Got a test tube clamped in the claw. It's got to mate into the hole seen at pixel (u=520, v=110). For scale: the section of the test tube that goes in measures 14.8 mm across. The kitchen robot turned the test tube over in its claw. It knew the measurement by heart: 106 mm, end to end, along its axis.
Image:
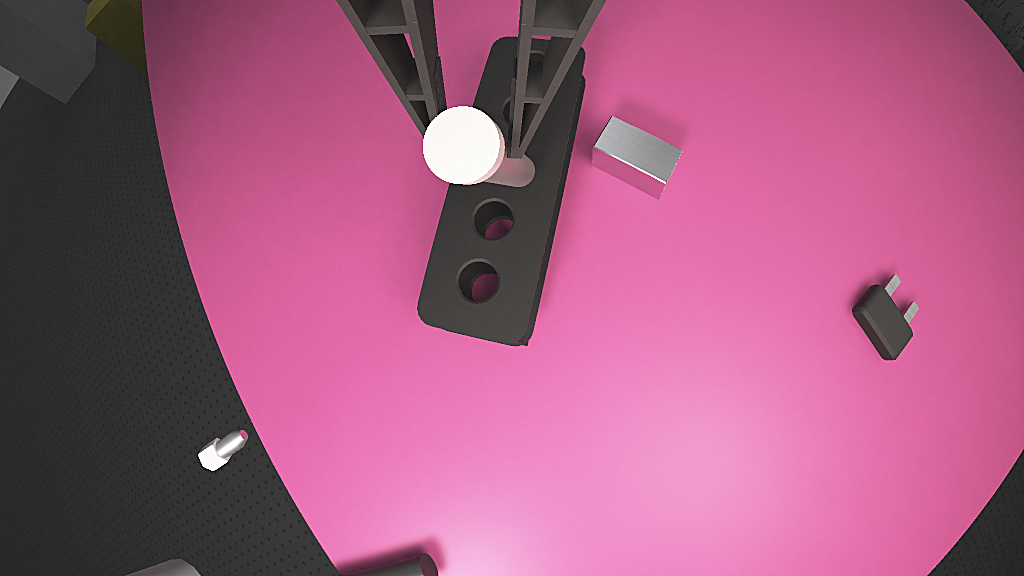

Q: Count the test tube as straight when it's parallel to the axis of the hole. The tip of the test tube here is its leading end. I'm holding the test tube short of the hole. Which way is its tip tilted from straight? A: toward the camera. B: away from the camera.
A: B
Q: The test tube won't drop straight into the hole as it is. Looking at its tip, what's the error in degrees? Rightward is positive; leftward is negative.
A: +5°
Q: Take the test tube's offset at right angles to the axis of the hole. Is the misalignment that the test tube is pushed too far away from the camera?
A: No
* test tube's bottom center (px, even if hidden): (518, 170)
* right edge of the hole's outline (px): (538, 105)
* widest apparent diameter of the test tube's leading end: 29 px
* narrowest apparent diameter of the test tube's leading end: 29 px
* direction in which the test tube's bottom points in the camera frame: [0.14, -0.19, 0.97]
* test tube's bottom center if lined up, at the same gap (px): (518, 100)
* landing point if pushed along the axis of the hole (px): (521, 178)
